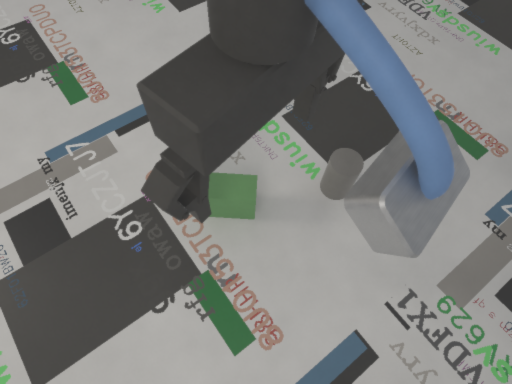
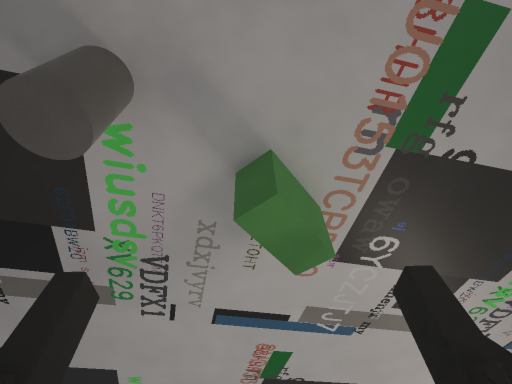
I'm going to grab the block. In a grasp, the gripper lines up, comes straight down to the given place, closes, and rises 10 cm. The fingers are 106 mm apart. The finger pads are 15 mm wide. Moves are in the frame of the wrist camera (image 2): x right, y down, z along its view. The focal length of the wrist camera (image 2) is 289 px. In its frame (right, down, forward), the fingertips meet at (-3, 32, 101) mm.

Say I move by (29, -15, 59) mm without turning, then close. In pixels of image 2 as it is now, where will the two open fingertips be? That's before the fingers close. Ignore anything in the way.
(207, 223) and (399, 221)

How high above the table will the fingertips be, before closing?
17 mm

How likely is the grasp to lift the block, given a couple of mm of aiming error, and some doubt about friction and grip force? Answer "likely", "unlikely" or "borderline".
likely
